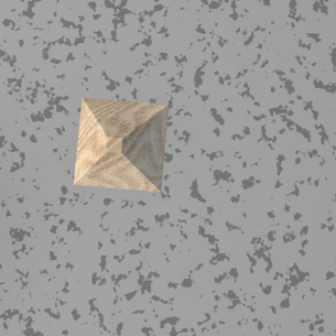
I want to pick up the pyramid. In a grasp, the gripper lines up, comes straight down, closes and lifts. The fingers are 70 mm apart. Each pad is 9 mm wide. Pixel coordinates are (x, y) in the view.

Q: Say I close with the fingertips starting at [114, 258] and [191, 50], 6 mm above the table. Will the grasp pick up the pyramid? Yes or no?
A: No
